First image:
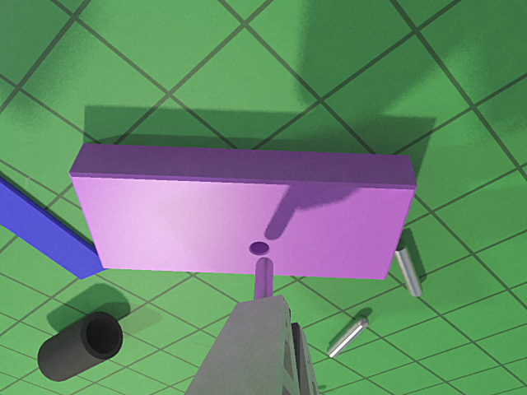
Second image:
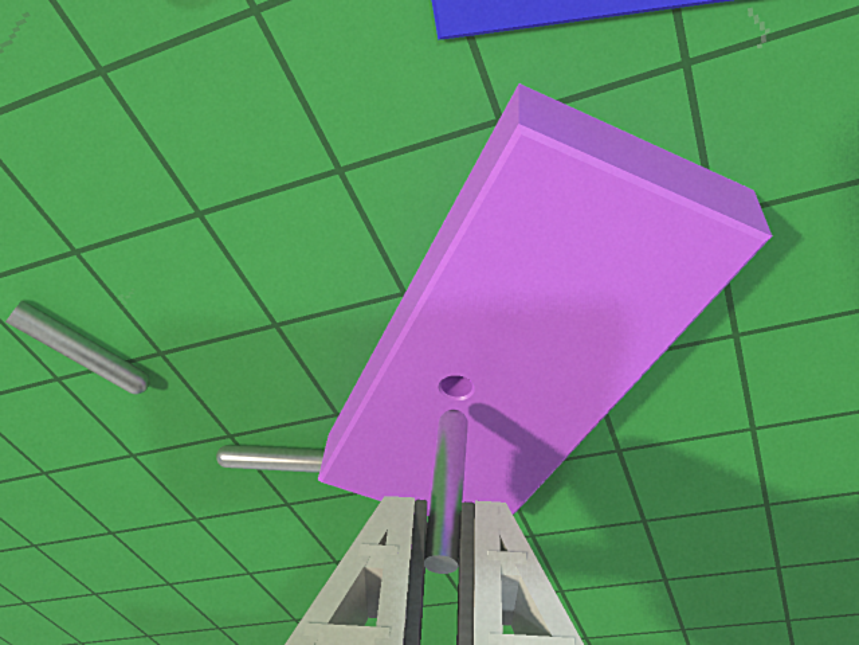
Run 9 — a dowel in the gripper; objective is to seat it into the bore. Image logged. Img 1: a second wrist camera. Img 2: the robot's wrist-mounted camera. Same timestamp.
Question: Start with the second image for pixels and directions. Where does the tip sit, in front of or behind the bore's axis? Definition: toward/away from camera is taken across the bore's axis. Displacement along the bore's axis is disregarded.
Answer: behind
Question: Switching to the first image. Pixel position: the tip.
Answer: (264, 259)
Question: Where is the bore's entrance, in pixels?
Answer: (259, 248)
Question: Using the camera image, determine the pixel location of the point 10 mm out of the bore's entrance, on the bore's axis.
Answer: (258, 277)
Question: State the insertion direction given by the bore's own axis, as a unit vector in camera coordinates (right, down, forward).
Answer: [0.04, -0.70, 0.72]
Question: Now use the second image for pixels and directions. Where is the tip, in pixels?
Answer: (454, 413)
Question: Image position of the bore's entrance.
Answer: (456, 388)
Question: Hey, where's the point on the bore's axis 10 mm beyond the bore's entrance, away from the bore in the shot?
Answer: (452, 434)
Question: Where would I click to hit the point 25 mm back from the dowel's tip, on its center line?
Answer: (442, 547)
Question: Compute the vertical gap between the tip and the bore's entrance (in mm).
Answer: 4 mm
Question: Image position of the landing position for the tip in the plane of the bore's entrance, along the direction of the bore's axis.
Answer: (455, 394)
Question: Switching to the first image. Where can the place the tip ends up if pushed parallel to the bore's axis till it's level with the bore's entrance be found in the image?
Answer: (265, 247)
